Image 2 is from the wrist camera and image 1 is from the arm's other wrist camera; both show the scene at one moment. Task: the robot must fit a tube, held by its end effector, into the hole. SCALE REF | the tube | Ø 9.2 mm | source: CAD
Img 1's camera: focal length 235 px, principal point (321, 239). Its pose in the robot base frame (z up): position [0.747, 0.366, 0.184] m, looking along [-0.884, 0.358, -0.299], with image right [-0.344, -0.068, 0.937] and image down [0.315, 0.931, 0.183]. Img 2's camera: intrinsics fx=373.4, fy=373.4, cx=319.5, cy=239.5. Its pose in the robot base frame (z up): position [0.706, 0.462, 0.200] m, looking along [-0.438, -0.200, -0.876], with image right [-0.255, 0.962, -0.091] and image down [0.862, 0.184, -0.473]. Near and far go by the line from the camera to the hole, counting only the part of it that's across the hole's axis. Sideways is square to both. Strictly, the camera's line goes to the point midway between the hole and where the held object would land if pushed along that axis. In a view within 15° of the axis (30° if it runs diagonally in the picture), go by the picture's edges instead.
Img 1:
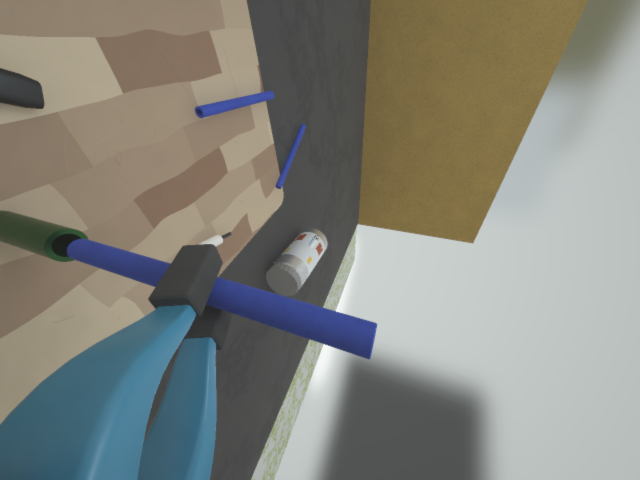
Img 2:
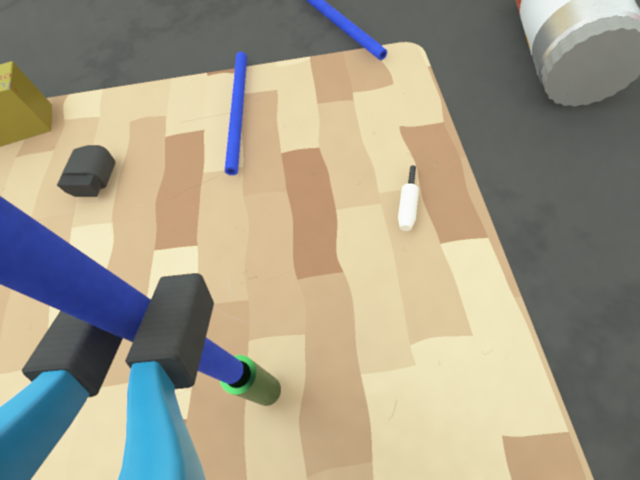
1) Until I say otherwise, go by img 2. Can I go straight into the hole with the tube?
Yes. It's lined up and straight, so slide it straight in.
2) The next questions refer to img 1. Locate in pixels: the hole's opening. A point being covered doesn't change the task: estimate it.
(68, 245)
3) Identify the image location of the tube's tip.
(81, 249)
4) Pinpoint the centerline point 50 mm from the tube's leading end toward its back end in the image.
(171, 277)
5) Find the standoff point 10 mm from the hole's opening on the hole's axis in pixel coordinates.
(83, 249)
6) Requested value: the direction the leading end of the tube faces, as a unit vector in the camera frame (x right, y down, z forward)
[-0.94, -0.19, 0.30]
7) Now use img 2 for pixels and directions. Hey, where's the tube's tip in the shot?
(230, 370)
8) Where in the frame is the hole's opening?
(237, 374)
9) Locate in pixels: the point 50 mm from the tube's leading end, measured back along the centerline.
(170, 336)
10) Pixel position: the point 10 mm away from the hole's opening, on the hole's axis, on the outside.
(230, 369)
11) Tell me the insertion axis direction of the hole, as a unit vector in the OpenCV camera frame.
[0.09, 0.47, 0.88]
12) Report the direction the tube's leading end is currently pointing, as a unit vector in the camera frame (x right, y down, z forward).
[0.09, 0.47, 0.88]
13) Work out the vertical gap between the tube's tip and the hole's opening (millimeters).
9.1 mm
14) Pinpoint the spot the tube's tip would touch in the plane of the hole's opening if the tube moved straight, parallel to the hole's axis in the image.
(237, 374)
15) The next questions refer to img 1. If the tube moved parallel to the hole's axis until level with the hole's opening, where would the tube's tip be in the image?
(68, 245)
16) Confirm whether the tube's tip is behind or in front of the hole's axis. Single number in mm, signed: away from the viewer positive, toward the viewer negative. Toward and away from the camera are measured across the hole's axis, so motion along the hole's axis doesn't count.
0.0
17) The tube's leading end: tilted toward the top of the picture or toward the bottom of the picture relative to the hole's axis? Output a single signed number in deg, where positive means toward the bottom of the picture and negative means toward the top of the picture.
0
